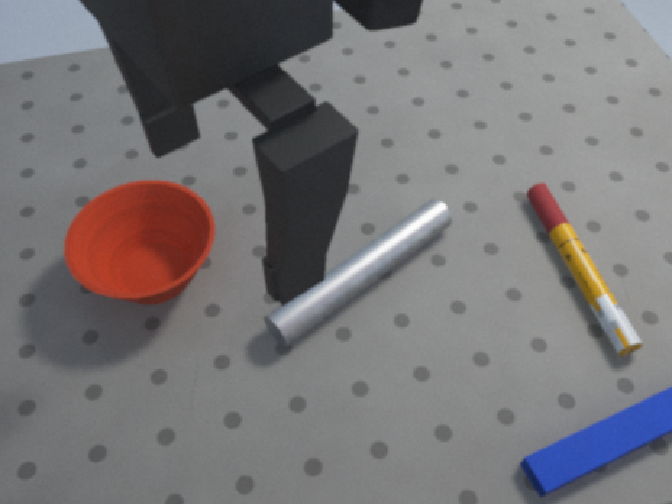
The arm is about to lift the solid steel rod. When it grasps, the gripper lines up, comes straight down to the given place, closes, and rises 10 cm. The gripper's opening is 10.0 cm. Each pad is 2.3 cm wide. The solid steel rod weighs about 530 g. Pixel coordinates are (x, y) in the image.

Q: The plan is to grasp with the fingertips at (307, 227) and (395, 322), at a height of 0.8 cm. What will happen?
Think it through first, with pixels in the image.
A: Way in: clear.
The fingers overlap it by 1.6 cm from their tips.
Width at the pads: 2.3 cm
Once gripped, the pads press on it head-on.
Weight: about 530 g
Center of mass: (362, 268), 0.7 cm horizontally from the middle of where it's gripped
The pads can hold that.
Answer: It's held firmly, and lifts cleanly.
